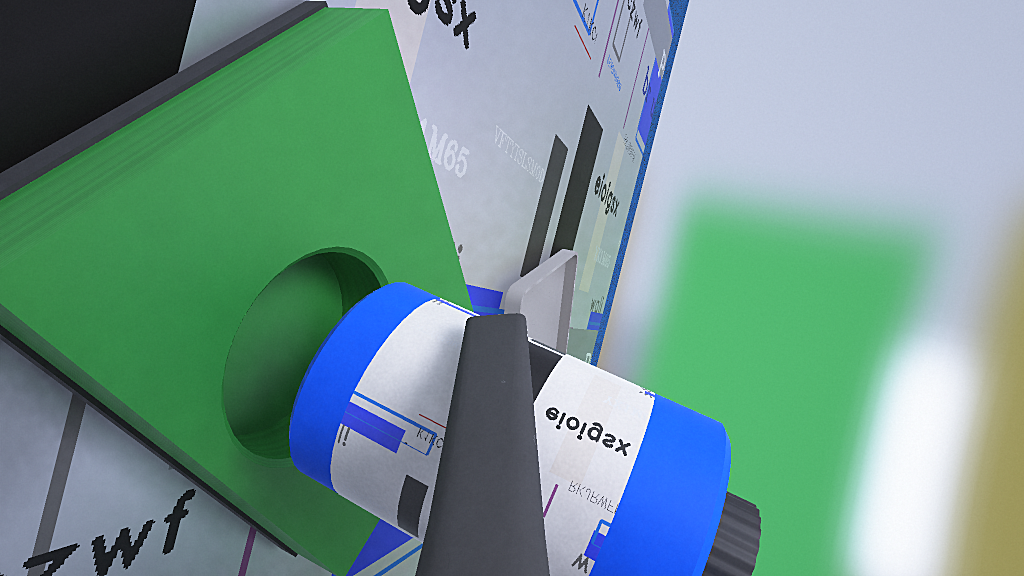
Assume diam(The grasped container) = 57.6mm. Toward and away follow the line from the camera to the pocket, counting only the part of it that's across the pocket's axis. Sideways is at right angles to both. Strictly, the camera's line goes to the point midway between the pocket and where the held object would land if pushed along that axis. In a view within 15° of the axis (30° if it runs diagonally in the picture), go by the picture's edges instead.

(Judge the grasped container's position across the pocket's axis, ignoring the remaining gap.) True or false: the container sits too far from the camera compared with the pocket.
False
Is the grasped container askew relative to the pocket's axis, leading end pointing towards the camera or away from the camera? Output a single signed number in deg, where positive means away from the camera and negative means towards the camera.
-10.1
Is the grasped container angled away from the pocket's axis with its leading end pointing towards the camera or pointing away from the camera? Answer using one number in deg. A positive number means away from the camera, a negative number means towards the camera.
-10.1
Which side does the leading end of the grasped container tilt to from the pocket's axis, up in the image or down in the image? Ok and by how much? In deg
Up, 5.9°
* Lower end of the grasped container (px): [360, 374]
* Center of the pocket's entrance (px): [324, 356]
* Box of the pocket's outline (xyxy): [228, 253, 390, 461]
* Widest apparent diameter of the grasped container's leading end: 199 px
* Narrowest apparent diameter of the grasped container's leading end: 83 px
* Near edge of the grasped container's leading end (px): [312, 359]
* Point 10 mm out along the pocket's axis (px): [349, 366]
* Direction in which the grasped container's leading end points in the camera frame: [-0.89, -0.38, 0.25]
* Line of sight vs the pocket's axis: 50.9°
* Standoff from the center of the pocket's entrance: 19.6 mm
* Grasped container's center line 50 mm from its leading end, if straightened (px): [519, 433]
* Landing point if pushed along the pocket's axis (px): [308, 354]
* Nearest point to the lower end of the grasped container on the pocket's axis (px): [374, 375]
